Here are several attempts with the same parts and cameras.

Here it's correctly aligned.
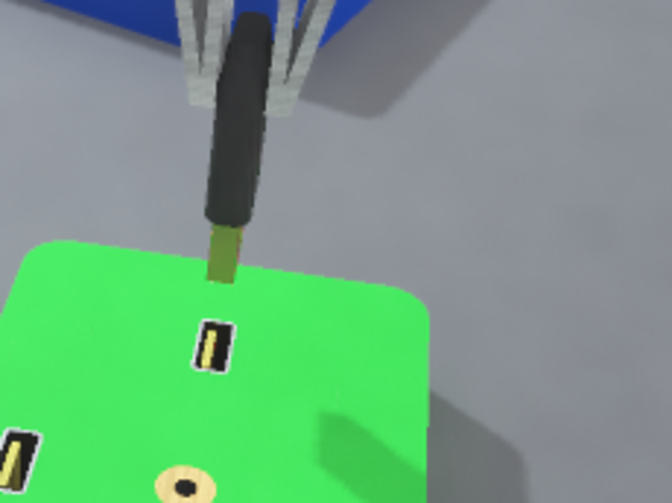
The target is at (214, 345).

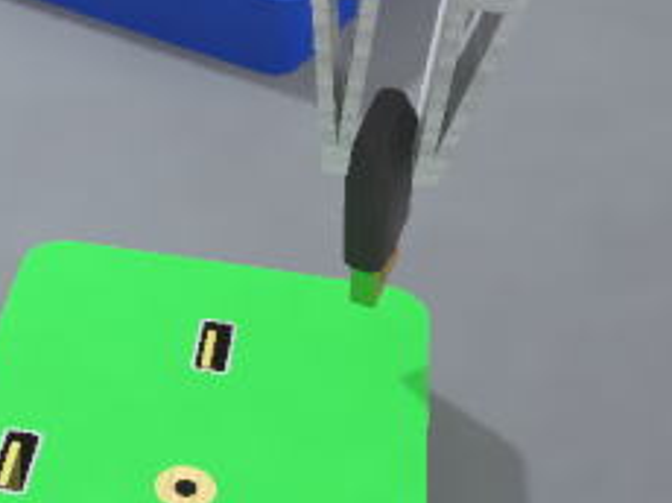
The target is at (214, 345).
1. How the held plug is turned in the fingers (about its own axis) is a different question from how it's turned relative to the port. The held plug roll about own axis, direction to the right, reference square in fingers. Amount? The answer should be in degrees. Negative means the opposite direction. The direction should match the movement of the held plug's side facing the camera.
-15.0

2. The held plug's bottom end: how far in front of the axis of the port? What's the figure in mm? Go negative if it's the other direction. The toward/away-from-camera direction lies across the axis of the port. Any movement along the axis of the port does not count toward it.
-12

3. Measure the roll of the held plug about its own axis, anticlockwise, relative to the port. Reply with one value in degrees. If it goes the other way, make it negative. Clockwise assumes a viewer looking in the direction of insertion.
-16.1
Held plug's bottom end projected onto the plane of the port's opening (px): (364, 324)
